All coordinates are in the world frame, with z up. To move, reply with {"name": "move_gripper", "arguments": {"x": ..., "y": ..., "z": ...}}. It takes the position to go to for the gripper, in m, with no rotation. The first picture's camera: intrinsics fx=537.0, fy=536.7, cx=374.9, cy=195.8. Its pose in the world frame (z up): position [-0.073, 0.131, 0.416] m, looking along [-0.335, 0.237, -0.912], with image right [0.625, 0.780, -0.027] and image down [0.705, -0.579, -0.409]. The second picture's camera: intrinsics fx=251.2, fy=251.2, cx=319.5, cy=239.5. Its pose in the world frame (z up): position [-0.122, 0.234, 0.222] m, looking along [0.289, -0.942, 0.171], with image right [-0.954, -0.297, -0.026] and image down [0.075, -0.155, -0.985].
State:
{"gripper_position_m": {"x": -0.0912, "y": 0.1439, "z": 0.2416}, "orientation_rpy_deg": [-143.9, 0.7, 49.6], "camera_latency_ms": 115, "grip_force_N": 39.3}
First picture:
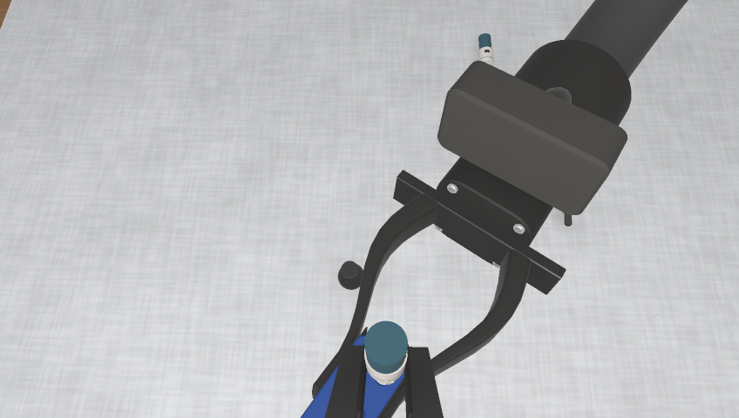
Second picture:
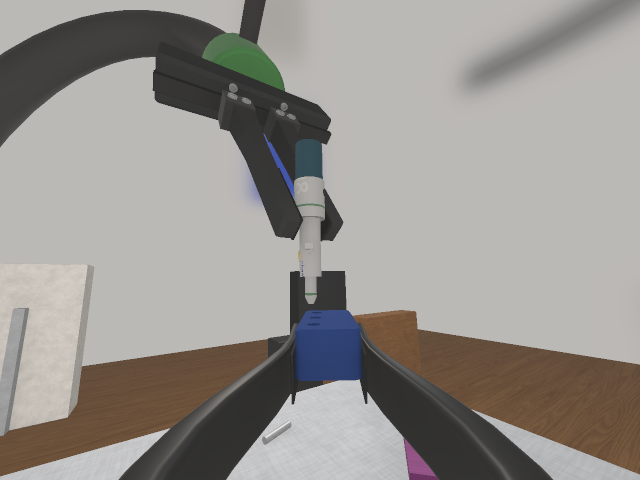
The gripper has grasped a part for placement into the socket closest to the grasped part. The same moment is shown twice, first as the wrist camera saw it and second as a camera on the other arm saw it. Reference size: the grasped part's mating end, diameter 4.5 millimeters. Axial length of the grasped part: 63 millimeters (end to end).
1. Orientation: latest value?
[-143.9, 0.7, 49.6]
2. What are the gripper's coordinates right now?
{"x": -0.0912, "y": 0.1439, "z": 0.2416}
